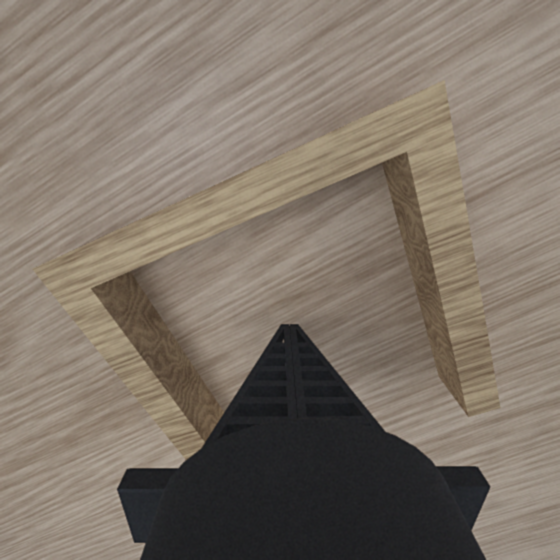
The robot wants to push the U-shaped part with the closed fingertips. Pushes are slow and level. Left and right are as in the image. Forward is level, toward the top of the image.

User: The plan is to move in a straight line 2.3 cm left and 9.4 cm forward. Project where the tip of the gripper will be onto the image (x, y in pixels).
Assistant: [236, 131]

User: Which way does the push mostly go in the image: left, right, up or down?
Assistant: up

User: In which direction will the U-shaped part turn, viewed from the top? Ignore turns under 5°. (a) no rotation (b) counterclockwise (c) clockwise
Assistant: a
